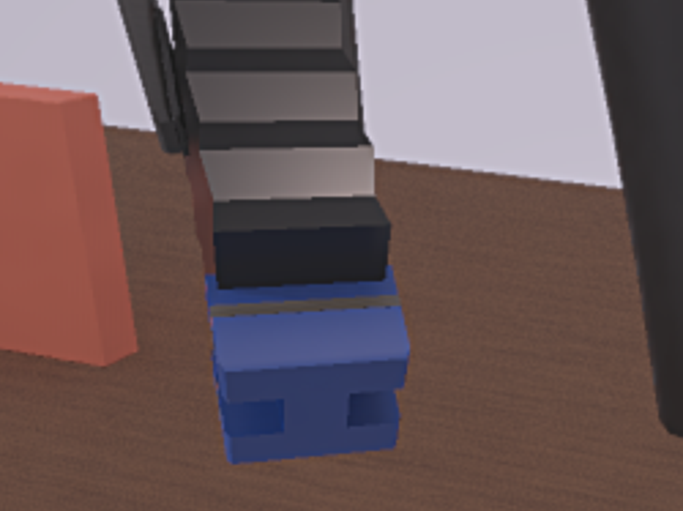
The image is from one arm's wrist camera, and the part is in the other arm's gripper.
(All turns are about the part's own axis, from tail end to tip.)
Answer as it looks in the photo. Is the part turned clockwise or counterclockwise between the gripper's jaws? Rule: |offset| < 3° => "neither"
Clockwise
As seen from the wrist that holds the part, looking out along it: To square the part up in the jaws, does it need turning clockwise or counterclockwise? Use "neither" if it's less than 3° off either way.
Clockwise
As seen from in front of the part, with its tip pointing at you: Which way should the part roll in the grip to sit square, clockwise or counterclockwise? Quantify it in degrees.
7° counterclockwise
